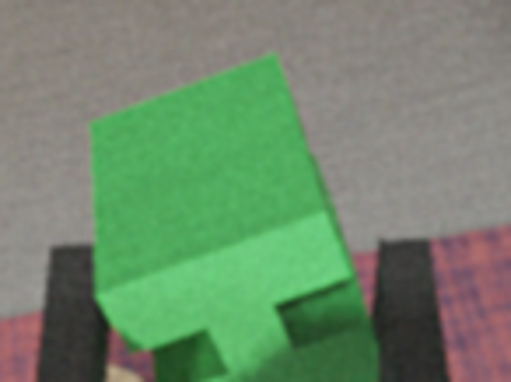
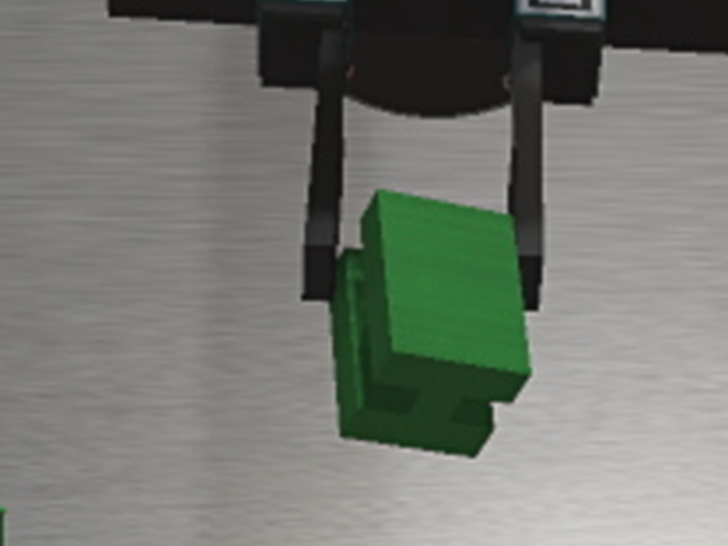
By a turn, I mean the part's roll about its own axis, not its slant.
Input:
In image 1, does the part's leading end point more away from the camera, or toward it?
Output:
Away
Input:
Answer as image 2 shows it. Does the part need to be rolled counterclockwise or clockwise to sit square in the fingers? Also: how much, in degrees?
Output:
Counterclockwise, 19.0 deg
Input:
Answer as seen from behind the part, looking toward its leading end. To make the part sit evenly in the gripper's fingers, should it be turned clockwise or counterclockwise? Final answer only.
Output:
Clockwise
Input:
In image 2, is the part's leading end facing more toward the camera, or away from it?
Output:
Toward
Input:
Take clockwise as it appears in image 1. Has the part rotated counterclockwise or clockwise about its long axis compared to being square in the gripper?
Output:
Counterclockwise
